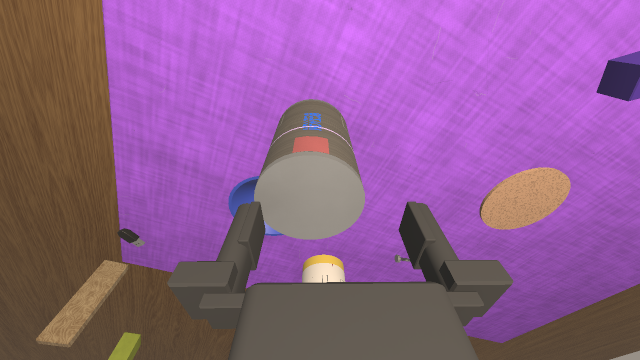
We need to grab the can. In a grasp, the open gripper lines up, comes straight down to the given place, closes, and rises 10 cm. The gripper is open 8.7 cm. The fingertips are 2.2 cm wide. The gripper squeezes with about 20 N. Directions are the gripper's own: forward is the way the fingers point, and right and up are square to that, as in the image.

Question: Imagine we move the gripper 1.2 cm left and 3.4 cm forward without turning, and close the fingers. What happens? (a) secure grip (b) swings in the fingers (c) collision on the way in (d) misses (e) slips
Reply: a
